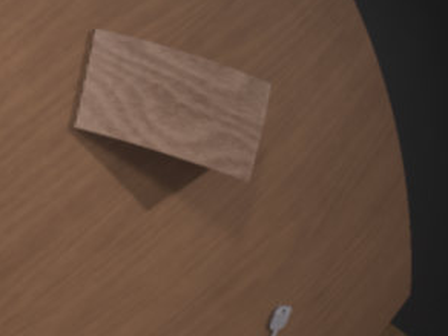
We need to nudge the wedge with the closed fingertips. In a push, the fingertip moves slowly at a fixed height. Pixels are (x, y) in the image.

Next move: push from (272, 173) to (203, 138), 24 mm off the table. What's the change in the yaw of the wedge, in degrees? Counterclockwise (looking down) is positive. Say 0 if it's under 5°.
-10
